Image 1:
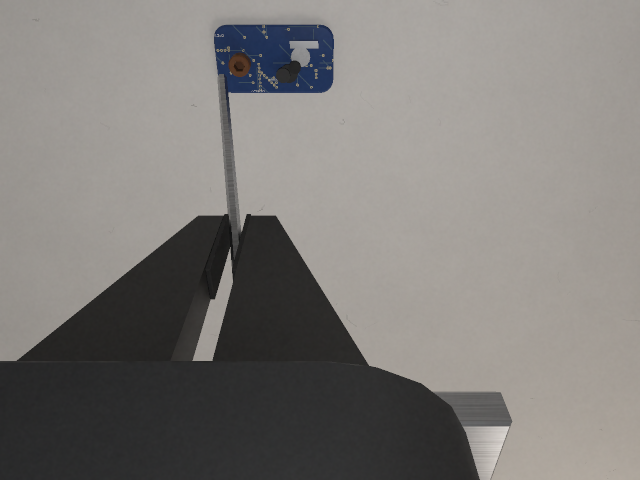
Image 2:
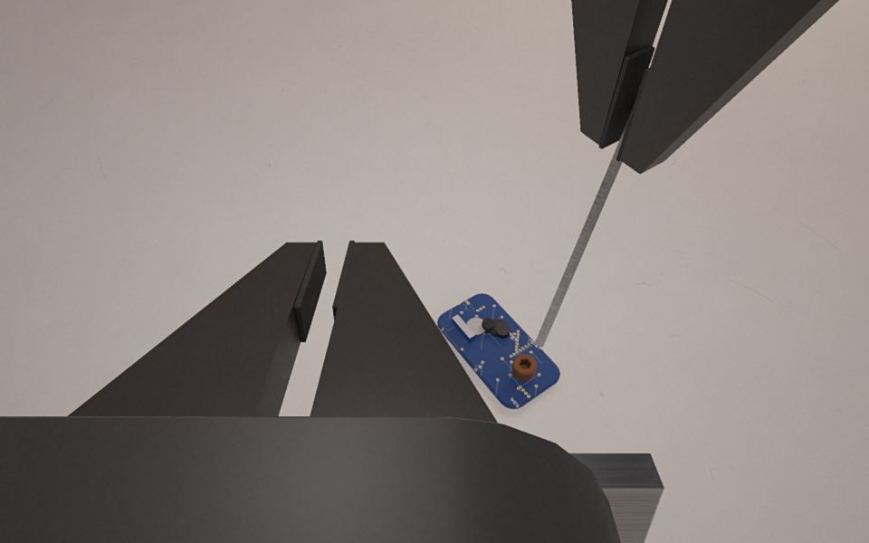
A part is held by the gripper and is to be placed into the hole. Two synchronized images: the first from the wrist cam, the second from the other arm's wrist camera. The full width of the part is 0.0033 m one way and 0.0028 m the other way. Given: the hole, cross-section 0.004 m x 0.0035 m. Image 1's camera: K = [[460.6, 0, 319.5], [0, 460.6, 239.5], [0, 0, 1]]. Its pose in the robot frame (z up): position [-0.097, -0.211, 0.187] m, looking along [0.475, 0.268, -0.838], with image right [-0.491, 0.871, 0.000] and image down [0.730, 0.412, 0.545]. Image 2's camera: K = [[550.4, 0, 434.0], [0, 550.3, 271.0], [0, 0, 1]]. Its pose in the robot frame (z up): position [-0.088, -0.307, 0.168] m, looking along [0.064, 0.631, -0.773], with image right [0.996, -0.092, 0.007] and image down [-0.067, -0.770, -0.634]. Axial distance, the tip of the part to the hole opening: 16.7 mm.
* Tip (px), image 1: (222, 77)
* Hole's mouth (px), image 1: (238, 66)
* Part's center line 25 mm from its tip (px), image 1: (226, 128)
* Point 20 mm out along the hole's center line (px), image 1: (230, 79)
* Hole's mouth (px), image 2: (525, 363)
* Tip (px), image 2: (539, 344)
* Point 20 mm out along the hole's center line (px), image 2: (534, 330)
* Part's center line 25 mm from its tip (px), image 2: (568, 274)
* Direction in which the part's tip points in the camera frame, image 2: [-0.25, 0.85, 0.45]
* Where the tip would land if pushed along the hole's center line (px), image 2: (531, 371)
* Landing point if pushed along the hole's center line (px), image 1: (230, 65)

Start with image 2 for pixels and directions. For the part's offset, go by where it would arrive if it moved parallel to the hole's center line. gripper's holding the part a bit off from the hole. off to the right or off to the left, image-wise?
to the right

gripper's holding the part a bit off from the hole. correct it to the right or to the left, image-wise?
to the left

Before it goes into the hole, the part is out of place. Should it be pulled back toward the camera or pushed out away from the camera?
Pushed out

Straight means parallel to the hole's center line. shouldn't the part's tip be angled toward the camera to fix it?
no

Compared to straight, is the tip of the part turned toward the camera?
Yes

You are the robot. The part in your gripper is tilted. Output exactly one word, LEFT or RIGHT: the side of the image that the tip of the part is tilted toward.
LEFT
